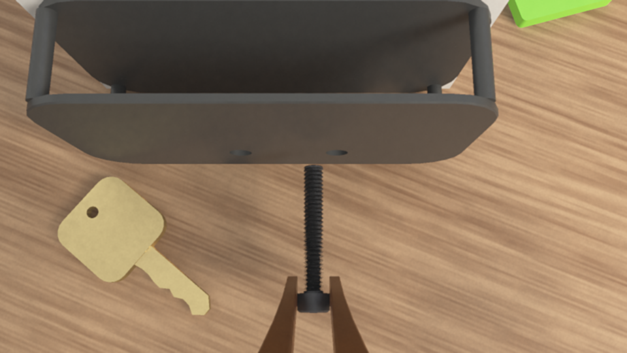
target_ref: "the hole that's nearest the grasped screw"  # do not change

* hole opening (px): (336, 152)
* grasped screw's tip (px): (313, 166)
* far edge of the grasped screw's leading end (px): (313, 169)
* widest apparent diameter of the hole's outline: 22 px
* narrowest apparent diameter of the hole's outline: 6 px
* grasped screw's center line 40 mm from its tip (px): (313, 304)
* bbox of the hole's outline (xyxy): [325, 150, 347, 155]
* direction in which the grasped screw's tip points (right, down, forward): [0.00, -0.98, 0.21]
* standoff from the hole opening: 6.0 mm
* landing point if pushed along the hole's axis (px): (313, 147)
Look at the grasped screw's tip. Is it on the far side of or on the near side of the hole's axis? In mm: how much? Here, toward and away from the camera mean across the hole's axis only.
near side, 6.4 mm
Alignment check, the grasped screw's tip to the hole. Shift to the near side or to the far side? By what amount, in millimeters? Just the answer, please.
far side, 6.4 mm
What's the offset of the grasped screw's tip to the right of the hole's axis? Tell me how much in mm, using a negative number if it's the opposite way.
-7.2
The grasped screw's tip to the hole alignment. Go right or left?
right
